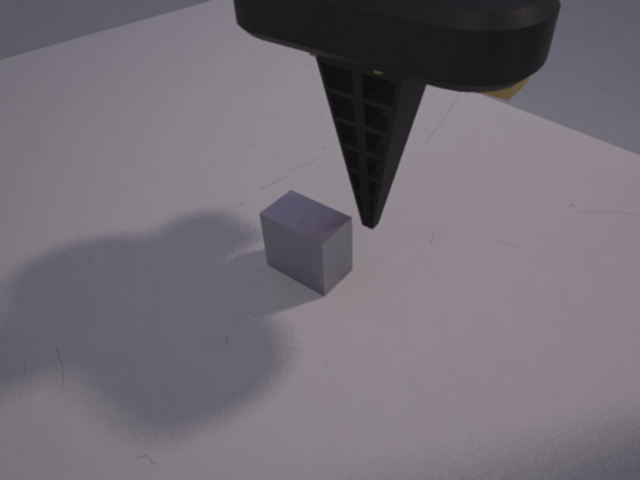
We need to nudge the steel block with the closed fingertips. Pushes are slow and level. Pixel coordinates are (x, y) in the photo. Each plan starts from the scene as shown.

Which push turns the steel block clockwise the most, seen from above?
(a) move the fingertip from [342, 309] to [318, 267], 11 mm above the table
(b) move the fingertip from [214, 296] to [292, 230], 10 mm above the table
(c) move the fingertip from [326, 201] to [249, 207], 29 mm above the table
(b)

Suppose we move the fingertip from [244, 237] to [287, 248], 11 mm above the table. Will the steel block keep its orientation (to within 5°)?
Yes

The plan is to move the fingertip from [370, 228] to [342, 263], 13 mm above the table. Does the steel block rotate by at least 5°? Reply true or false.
true

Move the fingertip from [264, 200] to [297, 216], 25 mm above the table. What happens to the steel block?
It slides, and turns clockwise by about 5° (seen from above).

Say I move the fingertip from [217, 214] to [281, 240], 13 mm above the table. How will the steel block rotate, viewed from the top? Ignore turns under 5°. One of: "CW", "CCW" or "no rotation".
no rotation

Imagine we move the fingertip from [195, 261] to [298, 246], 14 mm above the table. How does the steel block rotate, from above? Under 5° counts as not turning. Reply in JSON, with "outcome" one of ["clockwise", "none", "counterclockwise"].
{"outcome": "clockwise"}

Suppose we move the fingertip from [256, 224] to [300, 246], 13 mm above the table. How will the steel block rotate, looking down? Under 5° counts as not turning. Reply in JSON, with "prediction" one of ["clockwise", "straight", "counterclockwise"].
{"prediction": "straight"}

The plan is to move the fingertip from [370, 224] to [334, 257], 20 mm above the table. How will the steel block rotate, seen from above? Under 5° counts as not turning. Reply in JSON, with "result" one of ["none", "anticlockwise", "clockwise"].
{"result": "clockwise"}

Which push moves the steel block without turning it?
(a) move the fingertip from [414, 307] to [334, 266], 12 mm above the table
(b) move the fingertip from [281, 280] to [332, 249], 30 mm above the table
(a)
